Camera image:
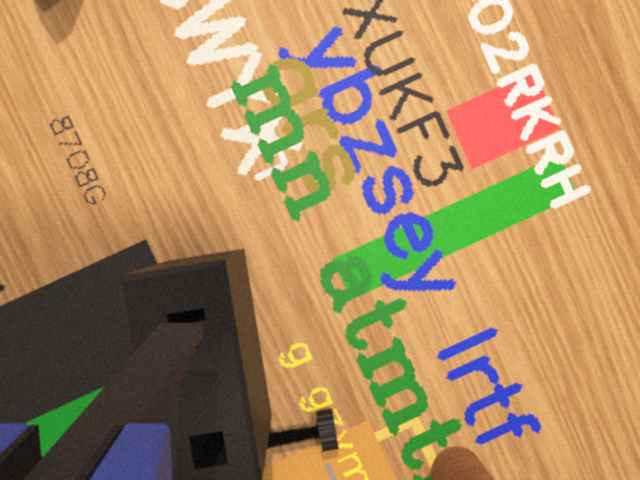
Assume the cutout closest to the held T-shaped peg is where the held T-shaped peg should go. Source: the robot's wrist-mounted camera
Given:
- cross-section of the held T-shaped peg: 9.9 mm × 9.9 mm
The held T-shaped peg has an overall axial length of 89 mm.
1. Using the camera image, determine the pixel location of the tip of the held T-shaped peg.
(182,343)

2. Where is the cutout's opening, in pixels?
(187,329)

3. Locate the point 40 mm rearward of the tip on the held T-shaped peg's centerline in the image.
(130,420)

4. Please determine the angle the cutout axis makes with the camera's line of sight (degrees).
15°

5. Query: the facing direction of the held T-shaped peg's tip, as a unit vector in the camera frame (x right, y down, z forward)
[0.00, -0.16, 0.99]

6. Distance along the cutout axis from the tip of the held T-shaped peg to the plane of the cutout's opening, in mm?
Unclear from nearly end-on: about 12 to 31 mm. A side view would settle it.

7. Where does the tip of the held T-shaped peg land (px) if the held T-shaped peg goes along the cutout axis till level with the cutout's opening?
(200,323)

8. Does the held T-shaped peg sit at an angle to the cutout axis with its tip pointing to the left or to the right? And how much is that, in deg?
right, 2°

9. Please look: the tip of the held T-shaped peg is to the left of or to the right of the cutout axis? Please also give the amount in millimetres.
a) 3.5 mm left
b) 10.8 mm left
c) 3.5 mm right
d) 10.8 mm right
c

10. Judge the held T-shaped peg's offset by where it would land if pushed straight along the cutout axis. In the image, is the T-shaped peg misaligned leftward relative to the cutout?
No

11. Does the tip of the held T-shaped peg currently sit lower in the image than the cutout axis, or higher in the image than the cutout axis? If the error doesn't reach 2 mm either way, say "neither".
neither

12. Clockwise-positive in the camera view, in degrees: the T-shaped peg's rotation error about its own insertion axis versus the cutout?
9°

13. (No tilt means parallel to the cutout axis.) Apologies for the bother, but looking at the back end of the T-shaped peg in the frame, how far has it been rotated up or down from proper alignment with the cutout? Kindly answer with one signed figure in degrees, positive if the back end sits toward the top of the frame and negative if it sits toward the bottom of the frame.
-7°
